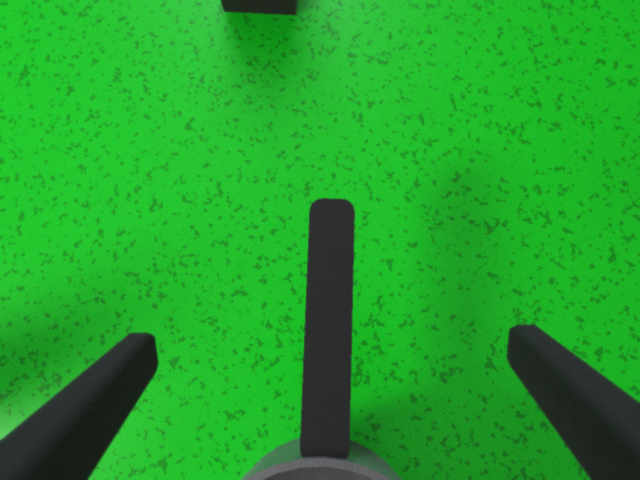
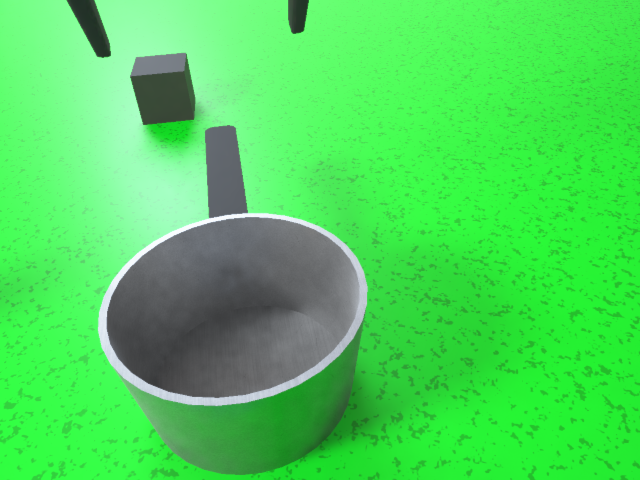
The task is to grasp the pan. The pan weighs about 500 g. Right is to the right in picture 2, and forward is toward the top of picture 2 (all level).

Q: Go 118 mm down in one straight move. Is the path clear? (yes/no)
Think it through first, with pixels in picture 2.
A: Path of the gripper's tip: (202, 38) to (233, 216)
Height above the table: 145 mm to 28 mm
Nothing is in the way.
Answer: yes
